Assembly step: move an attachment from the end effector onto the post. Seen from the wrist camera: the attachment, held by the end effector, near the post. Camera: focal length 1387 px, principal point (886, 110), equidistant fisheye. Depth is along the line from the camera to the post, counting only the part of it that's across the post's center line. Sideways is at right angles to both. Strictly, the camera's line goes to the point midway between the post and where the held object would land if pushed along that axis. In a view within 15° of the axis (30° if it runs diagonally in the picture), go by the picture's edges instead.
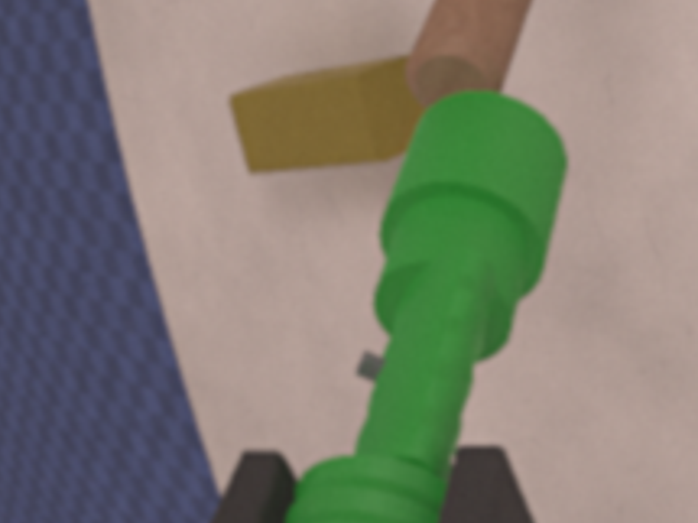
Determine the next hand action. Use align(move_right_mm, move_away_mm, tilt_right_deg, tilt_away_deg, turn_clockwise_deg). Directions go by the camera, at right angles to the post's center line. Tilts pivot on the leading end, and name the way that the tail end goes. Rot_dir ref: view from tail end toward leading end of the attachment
align(-6.3, -6.8, 0, 0, 0)
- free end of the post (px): (451, 86)
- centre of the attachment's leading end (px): (490, 154)
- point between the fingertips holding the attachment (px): (395, 509)
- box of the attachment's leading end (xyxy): [414, 89, 568, 214]
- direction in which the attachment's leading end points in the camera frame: [-0.03, -0.59, 0.81]
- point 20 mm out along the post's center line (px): (405, 210)
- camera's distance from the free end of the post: 14.6 cm
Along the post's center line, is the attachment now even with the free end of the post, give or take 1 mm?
yes
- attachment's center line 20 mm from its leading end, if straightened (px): (451, 281)
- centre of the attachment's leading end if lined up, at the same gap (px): (450, 86)
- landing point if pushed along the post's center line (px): (490, 153)
